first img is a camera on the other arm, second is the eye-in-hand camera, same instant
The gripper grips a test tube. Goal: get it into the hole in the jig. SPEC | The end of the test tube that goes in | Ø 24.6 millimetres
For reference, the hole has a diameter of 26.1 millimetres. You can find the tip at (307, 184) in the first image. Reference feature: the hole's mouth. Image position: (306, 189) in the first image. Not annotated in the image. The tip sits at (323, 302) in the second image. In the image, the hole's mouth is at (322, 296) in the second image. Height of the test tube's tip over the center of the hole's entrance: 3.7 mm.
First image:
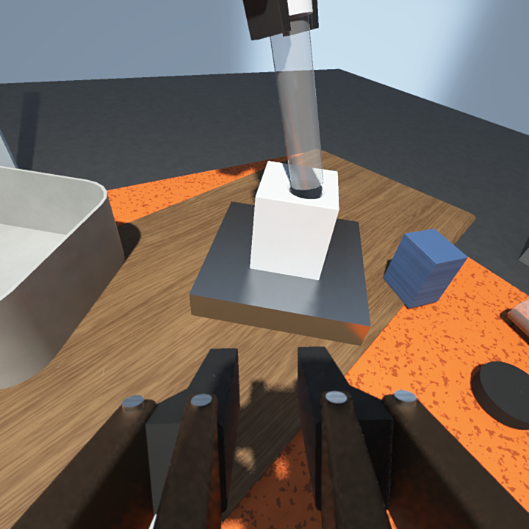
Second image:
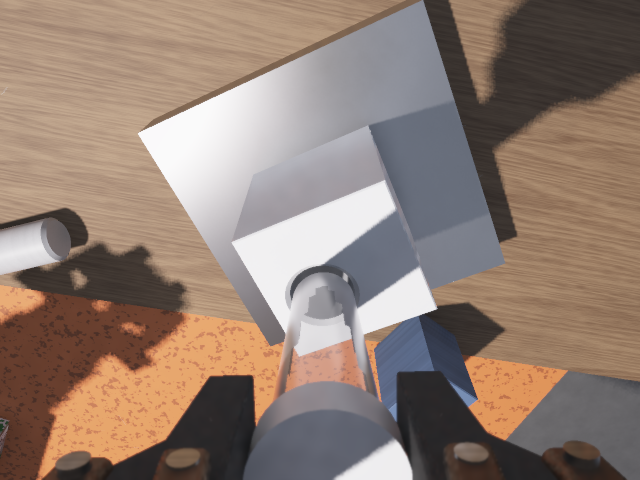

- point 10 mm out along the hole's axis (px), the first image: (308, 177)
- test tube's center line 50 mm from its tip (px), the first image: (299, 114)
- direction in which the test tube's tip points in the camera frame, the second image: [0.00, -0.16, 0.99]
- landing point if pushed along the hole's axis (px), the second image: (323, 296)
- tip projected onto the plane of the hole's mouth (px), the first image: (306, 189)

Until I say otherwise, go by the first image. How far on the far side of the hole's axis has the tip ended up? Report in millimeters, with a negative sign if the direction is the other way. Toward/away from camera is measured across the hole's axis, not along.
+0.3

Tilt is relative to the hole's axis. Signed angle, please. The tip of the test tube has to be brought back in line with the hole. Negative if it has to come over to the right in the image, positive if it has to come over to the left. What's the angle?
17°

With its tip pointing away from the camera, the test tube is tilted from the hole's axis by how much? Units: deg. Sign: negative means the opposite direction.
-7

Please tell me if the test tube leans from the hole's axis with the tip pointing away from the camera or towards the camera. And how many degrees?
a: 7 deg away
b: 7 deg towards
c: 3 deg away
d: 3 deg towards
b
